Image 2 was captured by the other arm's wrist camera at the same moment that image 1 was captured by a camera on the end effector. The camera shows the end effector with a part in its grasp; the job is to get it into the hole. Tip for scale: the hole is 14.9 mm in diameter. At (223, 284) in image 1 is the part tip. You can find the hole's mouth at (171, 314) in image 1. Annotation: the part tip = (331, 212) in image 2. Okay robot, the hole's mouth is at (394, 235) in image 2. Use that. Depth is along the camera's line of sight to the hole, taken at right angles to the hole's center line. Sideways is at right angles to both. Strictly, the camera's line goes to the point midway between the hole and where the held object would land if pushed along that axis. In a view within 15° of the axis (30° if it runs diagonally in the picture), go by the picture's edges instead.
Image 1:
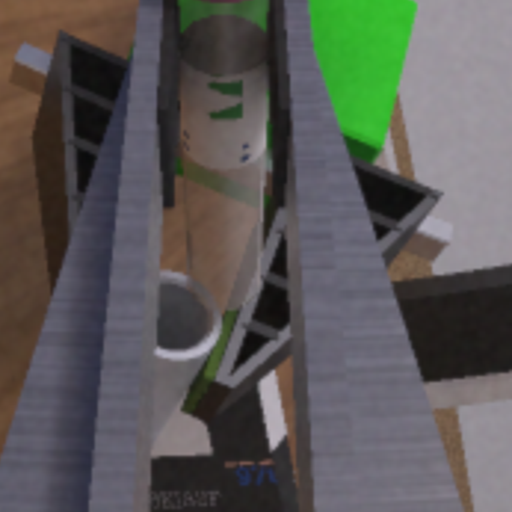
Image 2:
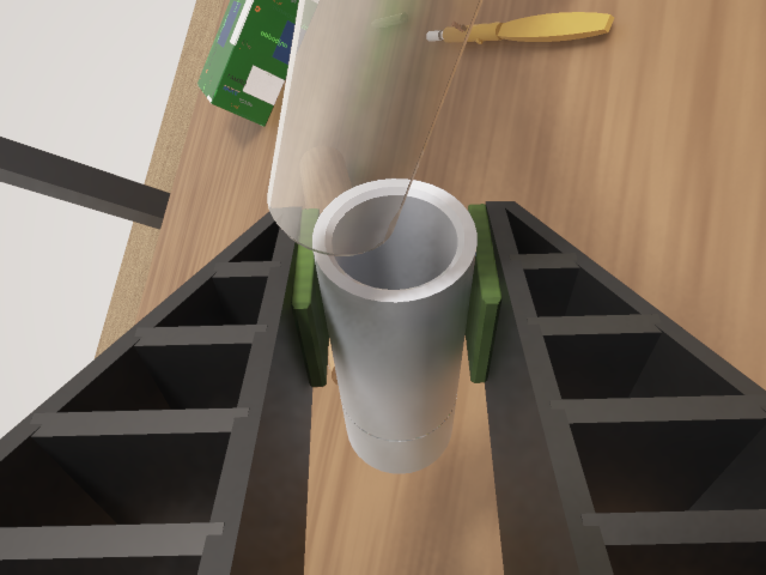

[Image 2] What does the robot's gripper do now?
Tilt the part's tail end 17° left, pivoting on its tip. Shift the part 6.6 mm right and 4.1 mm to the far side. Then push it straight in.
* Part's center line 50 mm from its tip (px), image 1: (223, 88)
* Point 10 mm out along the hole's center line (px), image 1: (186, 286)
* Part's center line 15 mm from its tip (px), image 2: (366, 85)
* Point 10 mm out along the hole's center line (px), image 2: (392, 170)
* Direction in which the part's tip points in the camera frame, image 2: [-0.27, 0.64, 0.72]
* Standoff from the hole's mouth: 8.7 mm
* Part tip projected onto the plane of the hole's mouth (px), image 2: (339, 267)
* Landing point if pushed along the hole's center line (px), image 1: (210, 308)
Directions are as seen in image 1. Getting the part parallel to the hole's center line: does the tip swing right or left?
Left
